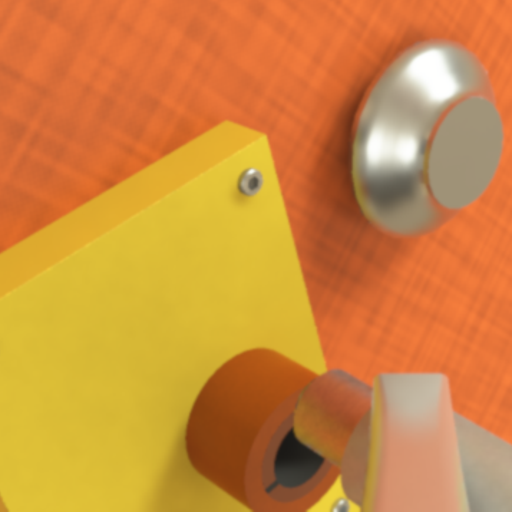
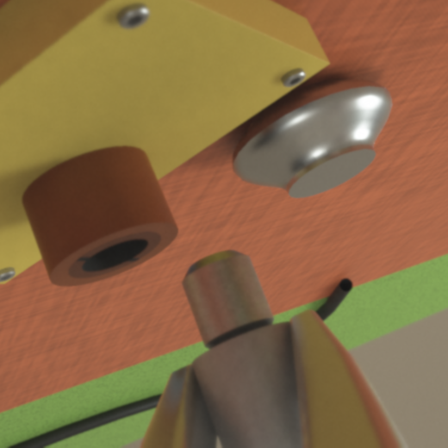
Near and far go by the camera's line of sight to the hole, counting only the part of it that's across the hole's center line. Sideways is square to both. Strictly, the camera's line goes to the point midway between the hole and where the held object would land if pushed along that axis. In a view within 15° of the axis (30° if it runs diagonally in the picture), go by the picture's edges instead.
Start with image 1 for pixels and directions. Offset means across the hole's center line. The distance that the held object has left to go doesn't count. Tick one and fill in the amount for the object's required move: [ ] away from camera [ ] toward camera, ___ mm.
Away from camera, 17 mm

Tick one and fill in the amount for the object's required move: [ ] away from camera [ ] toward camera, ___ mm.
Away from camera, 17 mm

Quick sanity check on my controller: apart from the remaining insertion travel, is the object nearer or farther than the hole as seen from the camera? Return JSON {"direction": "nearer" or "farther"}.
{"direction": "nearer"}

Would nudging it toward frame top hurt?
Yes

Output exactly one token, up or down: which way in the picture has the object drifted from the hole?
up

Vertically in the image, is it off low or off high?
High

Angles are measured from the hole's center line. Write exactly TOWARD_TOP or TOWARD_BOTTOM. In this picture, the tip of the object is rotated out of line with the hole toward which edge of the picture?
TOWARD_TOP

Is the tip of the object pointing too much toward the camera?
Yes

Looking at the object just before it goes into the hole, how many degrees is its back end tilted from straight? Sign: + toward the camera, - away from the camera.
-2°

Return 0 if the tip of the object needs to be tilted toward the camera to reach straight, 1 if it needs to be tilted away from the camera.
1
